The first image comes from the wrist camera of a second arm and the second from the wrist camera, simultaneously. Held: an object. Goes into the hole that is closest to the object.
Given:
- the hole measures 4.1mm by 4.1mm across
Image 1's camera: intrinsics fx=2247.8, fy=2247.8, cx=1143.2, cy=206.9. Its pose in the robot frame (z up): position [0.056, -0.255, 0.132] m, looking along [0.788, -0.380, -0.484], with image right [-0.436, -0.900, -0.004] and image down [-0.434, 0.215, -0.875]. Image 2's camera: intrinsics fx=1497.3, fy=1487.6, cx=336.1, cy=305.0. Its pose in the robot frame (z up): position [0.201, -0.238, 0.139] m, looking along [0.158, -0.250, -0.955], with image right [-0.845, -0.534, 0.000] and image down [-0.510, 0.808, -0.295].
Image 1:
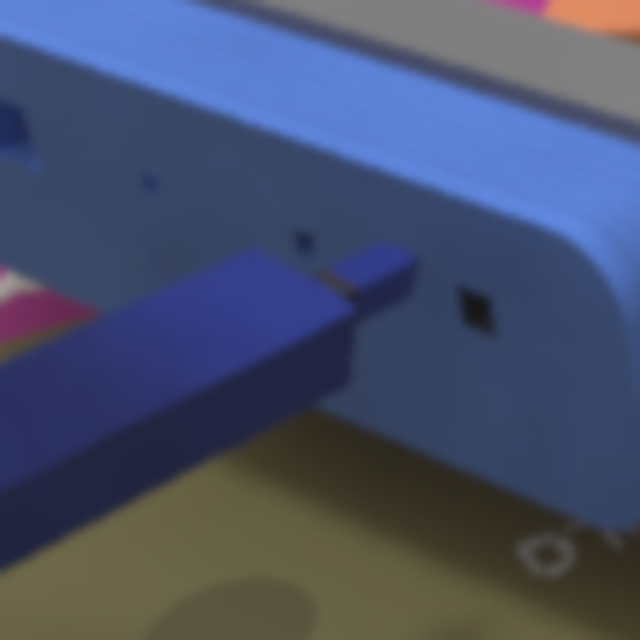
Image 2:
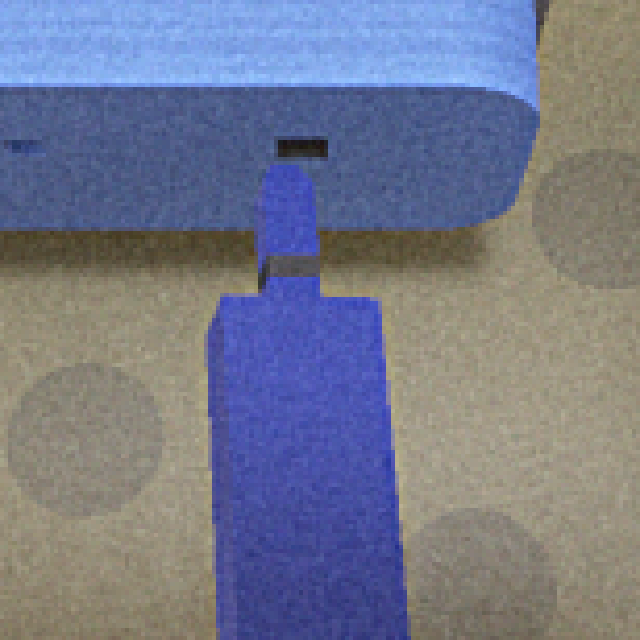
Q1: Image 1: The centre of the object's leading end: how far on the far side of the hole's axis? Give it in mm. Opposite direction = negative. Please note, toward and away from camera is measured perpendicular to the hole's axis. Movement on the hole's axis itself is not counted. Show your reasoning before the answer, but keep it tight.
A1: Image 1: leading end at (410, 262), hole at (476, 311)
Image 2: leading end at (281, 171), hole at (302, 148)
Let g be the gap along the axis, d the offset away from image 1's camera, and s the offset downward in image 1
s ≈ -6.2 mm
In image 1 it looks 2.4 mm out along the axis: 0.84 g + 0.54 d + 0.01 s = 2.4
In image 2 it looks -1.5 mm across the axis (right is positive): -0.8 d + 0.6 s = -1.5
Solving: g = 4.7 mm, d = -2.8 mm
Answer: -2.8
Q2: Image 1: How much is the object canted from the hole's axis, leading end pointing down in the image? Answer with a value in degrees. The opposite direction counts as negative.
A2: +2
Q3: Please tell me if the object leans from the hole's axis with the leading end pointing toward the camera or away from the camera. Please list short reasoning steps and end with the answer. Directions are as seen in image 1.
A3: If it were straight, the object would be seen about 58° from end-on
It's seen about 51° from end-on
Its tail end leans 58 - 51 = 7° toward the camera, so its leading end points away from the camera
Answer: away
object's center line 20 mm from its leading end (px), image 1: (215, 359)
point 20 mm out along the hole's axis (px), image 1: (285, 425)
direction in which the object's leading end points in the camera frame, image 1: [0.46, -0.34, 0.82]
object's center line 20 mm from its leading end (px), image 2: (298, 434)
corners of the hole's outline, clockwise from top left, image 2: (275, 137), (329, 137), (329, 158), (277, 158)
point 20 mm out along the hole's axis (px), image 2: (300, 398)
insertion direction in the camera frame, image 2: [0.00, -0.96, 0.30]
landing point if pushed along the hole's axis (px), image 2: (282, 111)
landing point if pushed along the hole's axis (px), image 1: (453, 238)
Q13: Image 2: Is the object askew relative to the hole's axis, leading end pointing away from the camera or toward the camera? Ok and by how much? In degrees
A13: away, 6°
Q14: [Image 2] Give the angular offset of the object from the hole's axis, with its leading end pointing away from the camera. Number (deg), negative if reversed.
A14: +6
